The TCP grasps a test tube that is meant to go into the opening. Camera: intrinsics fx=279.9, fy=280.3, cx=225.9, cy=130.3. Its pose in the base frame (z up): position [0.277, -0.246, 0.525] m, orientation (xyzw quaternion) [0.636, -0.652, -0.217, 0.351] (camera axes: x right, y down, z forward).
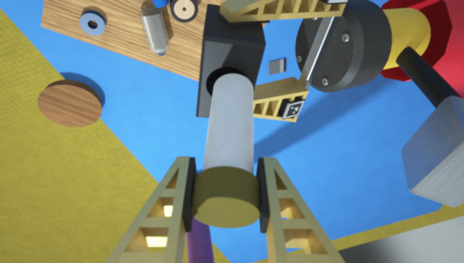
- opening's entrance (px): [227, 85]
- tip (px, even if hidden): [233, 88]
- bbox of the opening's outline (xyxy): [205, 66, 248, 102]
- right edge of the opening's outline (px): [248, 85]
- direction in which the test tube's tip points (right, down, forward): [0.06, -0.74, 0.66]
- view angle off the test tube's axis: 40°
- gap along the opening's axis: 4 mm
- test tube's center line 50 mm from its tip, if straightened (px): [234, 162]
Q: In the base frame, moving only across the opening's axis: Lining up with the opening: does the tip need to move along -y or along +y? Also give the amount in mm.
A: +y, 3 mm
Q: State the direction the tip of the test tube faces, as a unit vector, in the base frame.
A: [0.02, -0.24, -0.97]
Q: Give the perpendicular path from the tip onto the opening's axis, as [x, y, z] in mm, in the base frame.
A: [-1.2, 3.2, -0.6]
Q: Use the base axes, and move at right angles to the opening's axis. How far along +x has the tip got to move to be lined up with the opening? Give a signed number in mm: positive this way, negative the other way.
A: -1
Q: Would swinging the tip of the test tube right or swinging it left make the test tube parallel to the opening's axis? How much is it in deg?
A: left, 3°
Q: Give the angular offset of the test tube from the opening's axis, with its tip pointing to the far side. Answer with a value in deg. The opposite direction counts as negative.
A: -4
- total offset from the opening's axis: 3 mm
